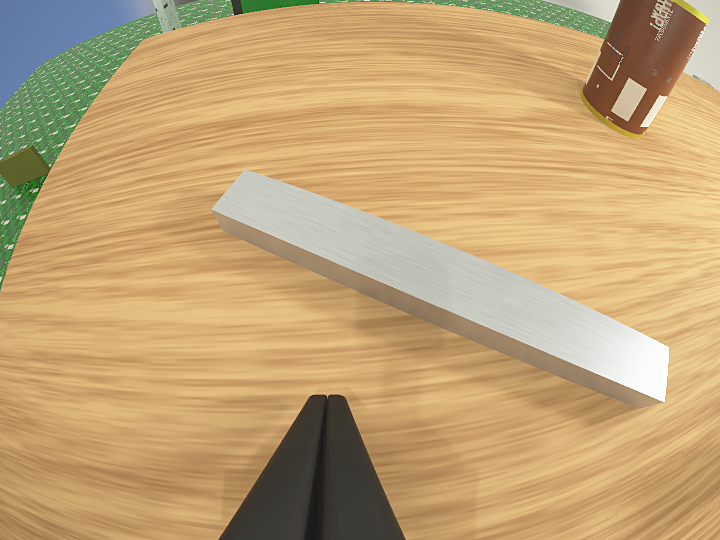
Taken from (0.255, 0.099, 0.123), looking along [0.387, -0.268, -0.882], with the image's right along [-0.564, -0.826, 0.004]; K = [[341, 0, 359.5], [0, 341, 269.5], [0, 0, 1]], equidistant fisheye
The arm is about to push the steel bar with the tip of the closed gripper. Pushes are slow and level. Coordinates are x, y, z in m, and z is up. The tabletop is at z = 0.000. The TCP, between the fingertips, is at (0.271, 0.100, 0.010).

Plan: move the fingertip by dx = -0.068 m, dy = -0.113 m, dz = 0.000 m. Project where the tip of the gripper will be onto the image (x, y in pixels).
(638, 352)

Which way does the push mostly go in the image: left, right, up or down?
right

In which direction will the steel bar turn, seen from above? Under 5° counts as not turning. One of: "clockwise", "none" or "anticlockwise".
anticlockwise

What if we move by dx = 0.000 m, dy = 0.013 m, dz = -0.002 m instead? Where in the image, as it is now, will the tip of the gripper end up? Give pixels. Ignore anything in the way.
(295, 419)

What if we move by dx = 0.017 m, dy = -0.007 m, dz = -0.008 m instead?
(320, 353)

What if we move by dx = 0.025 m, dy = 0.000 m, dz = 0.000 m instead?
(288, 337)
